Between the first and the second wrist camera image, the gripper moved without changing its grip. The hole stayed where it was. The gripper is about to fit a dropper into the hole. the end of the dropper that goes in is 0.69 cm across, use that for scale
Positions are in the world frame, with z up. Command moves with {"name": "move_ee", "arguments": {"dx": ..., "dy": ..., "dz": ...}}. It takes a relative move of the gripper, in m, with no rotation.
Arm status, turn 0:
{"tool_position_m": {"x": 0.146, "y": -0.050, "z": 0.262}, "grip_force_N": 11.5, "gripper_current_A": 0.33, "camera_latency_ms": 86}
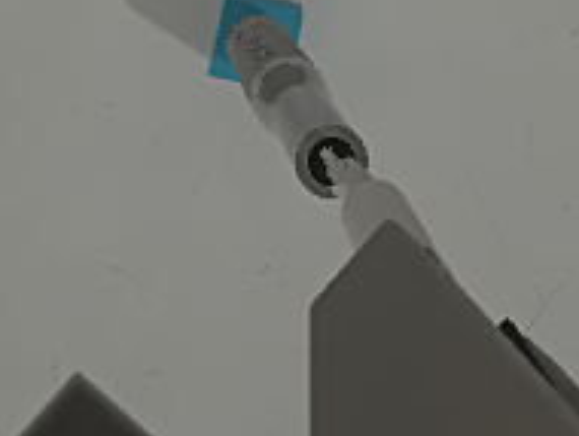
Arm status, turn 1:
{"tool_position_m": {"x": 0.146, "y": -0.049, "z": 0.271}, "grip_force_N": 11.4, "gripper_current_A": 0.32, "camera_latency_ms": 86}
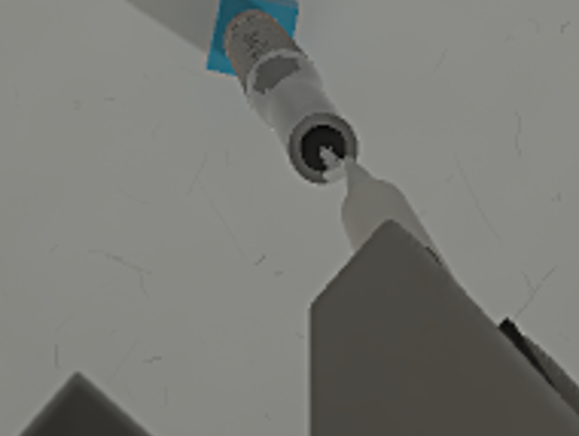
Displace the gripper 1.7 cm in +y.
{"name": "move_ee", "arguments": {"dx": 0.000, "dy": 0.017, "dz": 0.000}}

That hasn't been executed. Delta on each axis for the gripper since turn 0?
{"x": 0.000, "y": 0.001, "z": 0.009}

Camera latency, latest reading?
86 ms
